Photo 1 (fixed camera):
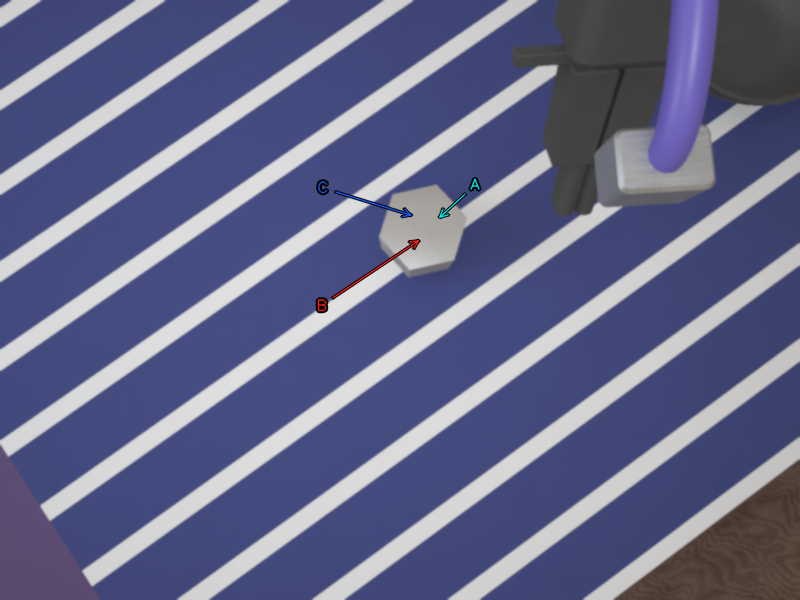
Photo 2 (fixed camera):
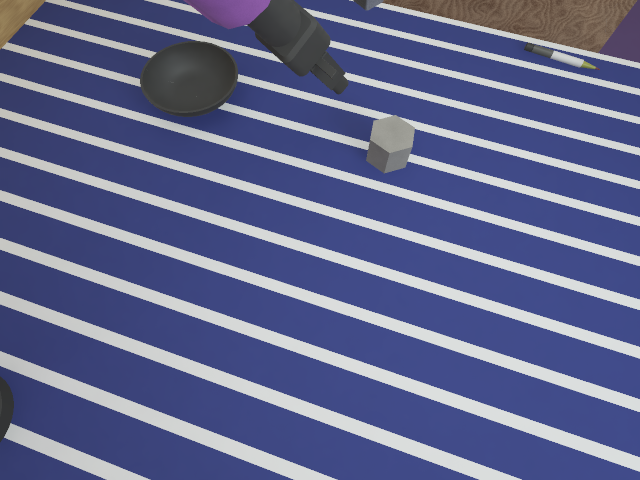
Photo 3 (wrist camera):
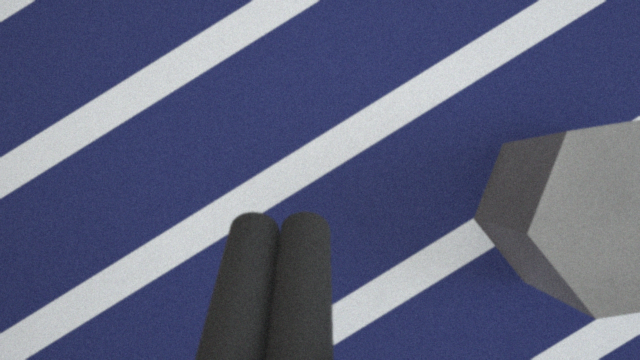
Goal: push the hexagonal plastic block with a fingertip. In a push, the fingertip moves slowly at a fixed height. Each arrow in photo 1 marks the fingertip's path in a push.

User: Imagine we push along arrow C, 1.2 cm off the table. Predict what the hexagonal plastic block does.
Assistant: It slides, and turns clockwise by about 25° (seen from above).
